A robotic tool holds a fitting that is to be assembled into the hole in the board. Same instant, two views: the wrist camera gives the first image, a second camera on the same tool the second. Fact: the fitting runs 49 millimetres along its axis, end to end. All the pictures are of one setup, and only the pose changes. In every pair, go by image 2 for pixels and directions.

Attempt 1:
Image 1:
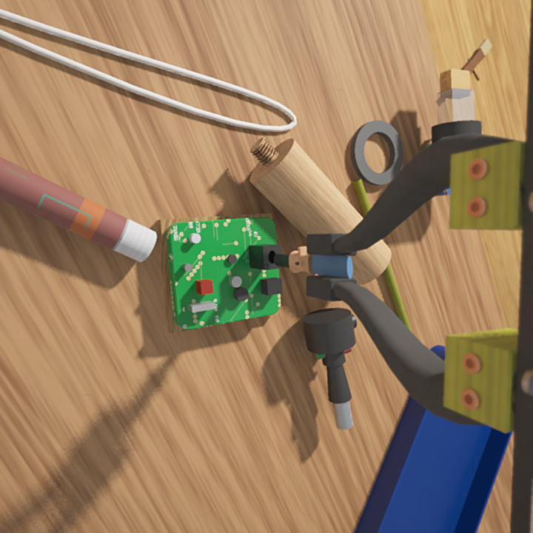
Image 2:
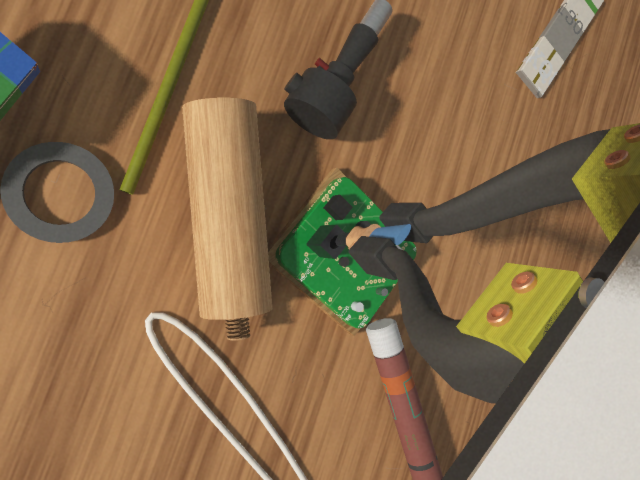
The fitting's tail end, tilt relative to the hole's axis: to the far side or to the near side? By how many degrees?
2.1 degrees to the near side
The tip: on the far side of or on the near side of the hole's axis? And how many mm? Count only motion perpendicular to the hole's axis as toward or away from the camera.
0 mm
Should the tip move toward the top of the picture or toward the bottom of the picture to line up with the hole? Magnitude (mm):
1 mm down
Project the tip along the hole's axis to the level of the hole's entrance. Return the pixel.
(336, 239)

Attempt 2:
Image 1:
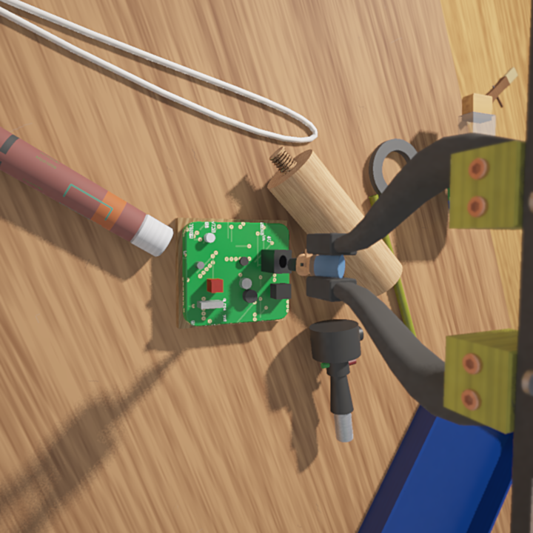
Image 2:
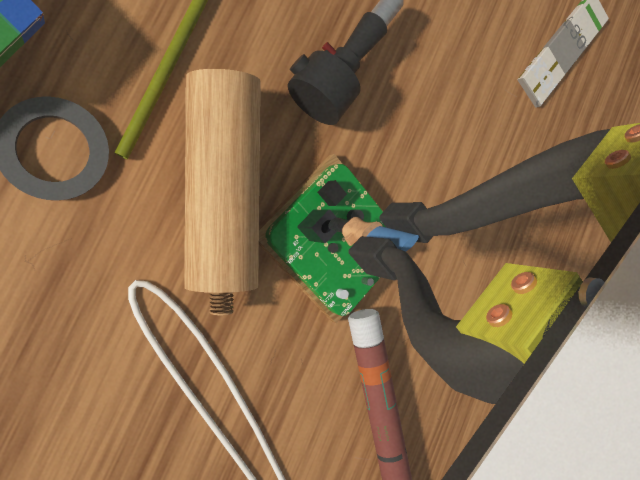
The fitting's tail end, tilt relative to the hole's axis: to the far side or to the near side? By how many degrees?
3.3 degrees to the far side
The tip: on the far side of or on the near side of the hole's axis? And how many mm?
0 mm
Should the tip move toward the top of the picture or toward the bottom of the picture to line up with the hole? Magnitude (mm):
1 mm down
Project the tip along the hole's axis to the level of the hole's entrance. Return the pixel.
(327, 222)
